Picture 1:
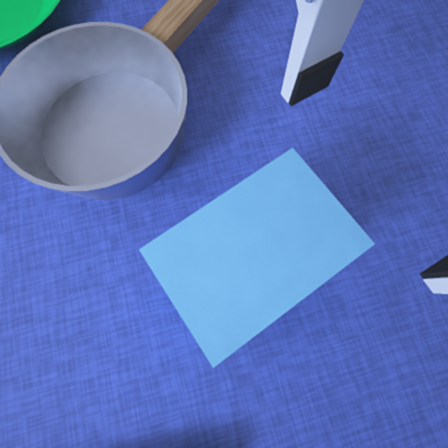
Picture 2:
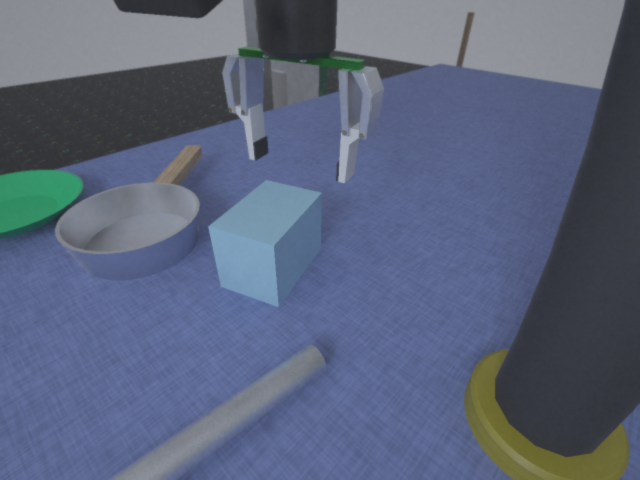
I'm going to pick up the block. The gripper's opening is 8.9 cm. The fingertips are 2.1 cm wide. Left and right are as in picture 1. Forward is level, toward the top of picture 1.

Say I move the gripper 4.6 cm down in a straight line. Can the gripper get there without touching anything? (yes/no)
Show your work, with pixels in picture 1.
Path of the gripper's tip: [369, 171] to [329, 205]
Height above the table: 8.7 cm to 4.1 cm
Nothing is in the way.
Answer: yes
